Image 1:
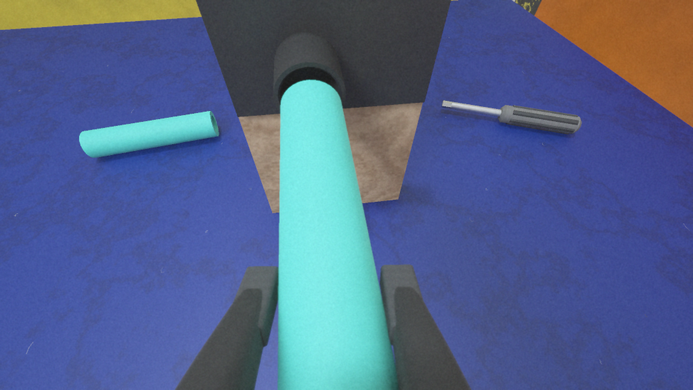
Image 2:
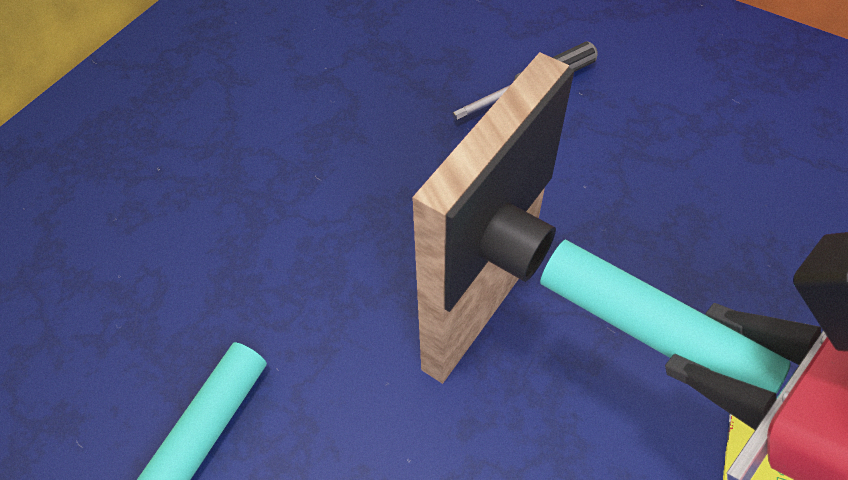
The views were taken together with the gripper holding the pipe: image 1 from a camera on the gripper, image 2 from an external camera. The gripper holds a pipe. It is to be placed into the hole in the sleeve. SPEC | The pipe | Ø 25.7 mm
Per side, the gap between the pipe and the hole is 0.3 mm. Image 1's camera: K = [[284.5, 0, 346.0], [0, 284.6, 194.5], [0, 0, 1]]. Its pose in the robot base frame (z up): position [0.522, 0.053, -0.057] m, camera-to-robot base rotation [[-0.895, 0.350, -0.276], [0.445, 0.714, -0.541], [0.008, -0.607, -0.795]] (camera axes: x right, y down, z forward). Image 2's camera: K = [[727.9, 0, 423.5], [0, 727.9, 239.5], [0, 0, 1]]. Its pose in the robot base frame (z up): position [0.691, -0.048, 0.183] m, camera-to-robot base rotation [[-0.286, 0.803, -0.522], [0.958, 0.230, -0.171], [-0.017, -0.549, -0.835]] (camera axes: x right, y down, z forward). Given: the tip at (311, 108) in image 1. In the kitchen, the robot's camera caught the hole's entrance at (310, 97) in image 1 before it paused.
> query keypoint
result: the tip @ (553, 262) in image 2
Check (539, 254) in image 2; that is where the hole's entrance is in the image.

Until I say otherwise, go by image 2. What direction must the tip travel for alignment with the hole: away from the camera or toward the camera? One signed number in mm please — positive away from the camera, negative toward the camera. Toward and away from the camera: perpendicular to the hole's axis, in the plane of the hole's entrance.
0.0
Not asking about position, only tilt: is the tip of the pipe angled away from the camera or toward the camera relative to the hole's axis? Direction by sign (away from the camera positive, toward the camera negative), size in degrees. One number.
0
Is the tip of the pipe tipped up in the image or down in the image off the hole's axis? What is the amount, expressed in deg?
0 degrees
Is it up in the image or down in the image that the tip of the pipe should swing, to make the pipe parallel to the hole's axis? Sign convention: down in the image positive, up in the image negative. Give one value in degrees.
0
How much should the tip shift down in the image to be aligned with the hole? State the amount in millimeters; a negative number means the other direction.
0.0
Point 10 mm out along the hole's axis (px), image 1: (311, 111)
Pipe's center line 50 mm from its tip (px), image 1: (320, 202)
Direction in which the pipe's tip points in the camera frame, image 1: [-0.13, -0.79, 0.60]
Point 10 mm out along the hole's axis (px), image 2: (557, 264)
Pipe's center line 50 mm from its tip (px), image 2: (644, 312)
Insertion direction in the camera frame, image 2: [-0.82, -0.47, 0.33]
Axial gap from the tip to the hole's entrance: 7.8 mm
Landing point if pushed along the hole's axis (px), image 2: (539, 254)
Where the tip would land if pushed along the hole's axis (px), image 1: (310, 97)
